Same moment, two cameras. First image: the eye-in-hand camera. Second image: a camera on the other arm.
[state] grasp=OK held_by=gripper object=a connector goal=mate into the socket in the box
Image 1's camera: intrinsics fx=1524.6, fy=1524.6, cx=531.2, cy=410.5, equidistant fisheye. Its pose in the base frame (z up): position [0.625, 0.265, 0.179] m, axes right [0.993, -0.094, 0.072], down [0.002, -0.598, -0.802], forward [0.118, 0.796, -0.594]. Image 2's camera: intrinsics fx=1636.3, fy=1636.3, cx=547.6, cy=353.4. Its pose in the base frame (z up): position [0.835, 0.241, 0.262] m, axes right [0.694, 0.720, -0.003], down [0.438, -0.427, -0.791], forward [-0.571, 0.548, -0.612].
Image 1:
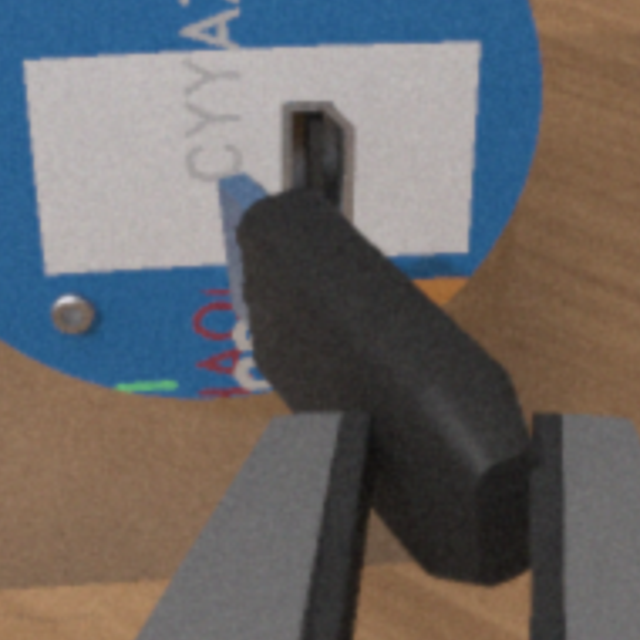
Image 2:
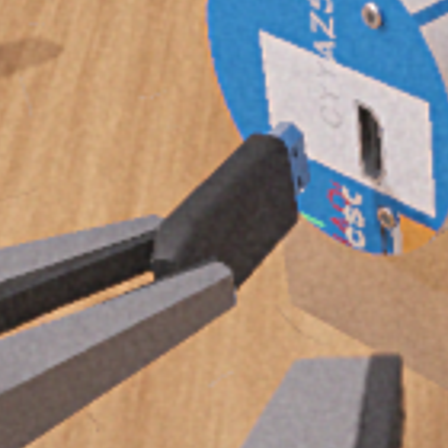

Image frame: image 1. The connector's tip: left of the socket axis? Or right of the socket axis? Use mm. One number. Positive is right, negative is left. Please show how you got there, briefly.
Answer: Leading end at (245, 238), socket at (318, 176)
Gap along the axis ≈ 11.5 mm
Pushed straight in, it lands at (241, 180)
Its miss has a component of 76.8 px left
Scale that way ≈ 10.02 px/mm
Offset = 76.8 / 10.02 = 7.7 mm
Final answer: -7.7
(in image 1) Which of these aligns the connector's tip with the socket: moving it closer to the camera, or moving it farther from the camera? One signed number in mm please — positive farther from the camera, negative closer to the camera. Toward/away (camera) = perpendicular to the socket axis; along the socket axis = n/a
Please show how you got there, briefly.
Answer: Image 1: leading end at (245, 238), socket at (318, 176)
Image 2: leading end at (296, 155), socket at (370, 144)
Let g be the gap along the axis, d the offset away from image 1's camera, and s the offset to the right in image 1
s ≈ -7.7 mm
In image 1 it looks 4.5 mm out along the axis: 0.47 g + 0.88 d + 0.05 s = 4.5
In image 2 it looks 12.9 mm out along the axis: 0.81 g + 0.32 d - 0.49 s = 12.9
Solving: g = 11.5 mm, d = -0.6 mm
Final answer: +0.6
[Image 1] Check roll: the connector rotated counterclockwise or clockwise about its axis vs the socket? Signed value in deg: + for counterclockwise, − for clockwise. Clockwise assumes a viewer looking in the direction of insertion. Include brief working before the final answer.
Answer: Across its leading end, its midline runs from (223, 245) to (267, 231)
Matched to the socket, that would run from (223, 243) to (267, 232)
So it's rolled about 4° counterclockwise
Final answer: +4
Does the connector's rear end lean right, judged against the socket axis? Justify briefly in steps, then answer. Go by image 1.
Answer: Leading end at (245, 238)
30 mm back along its center line: (397, 403)
If it were straight, that would be at (263, 434)
The difference has a component of 138.2 px right
At about 12.85 px/mm, that's 138.2 / 12.85 = 10.8 mm
Its rear end leans asin(10.8 / 30) = 21° that way, so its leading end points left
Final answer: yes
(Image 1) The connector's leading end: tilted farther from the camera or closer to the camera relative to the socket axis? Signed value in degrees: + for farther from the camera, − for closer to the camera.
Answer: -1
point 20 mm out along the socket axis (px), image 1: (336, 281)
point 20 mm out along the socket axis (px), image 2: (291, 188)
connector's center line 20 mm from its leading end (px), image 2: (245, 209)
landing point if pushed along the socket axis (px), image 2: (341, 131)
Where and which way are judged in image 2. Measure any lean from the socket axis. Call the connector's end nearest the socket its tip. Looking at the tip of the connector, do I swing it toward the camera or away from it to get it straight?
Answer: Toward
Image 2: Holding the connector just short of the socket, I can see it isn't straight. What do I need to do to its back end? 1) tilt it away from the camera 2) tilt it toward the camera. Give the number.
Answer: 1
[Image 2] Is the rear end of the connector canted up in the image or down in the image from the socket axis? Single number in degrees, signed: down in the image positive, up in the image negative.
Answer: +12
